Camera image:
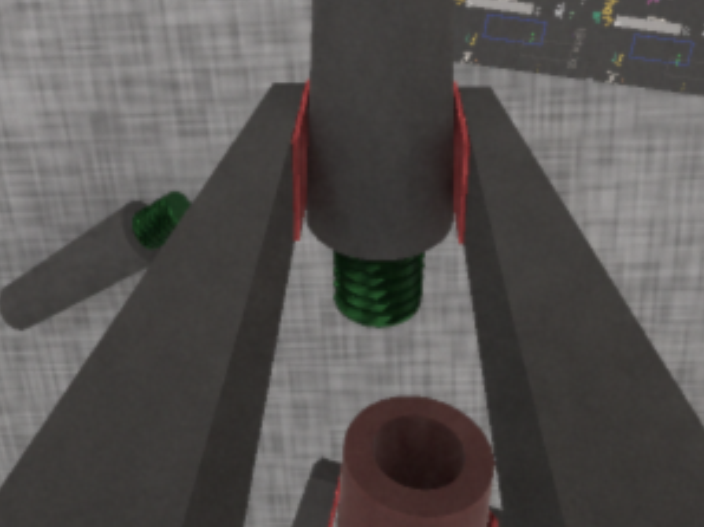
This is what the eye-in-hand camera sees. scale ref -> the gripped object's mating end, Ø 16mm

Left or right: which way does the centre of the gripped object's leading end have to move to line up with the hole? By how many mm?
9.9 mm right
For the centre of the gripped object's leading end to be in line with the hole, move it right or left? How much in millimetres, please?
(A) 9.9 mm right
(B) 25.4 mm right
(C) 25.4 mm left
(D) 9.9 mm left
A
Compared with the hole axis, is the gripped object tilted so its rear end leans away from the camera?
no
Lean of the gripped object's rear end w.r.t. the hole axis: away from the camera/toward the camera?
toward
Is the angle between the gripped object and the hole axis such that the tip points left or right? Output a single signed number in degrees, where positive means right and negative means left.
3
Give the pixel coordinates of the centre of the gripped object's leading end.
(378, 297)
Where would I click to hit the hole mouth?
(418, 450)
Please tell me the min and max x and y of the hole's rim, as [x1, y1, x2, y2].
[372, 415, 465, 489]
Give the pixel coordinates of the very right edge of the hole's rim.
(465, 457)
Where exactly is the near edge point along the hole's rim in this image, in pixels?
(416, 489)
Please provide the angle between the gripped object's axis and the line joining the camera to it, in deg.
49
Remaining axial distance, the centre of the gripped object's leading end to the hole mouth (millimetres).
30.5 mm
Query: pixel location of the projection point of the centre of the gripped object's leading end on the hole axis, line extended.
(434, 303)
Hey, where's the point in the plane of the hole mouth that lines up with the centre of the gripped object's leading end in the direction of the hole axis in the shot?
(364, 444)
